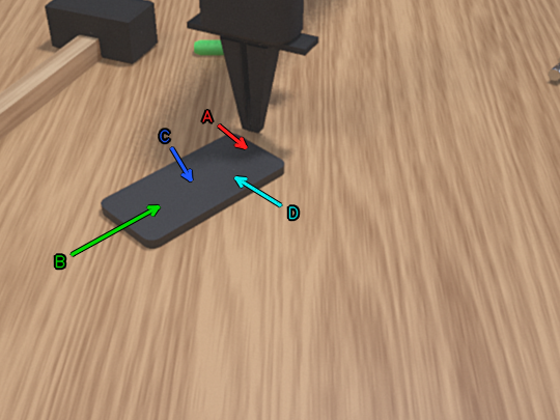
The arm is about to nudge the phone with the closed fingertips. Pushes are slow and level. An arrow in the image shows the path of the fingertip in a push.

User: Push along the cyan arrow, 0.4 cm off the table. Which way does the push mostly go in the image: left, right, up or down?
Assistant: left

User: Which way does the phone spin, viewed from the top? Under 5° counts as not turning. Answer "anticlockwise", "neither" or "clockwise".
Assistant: anticlockwise
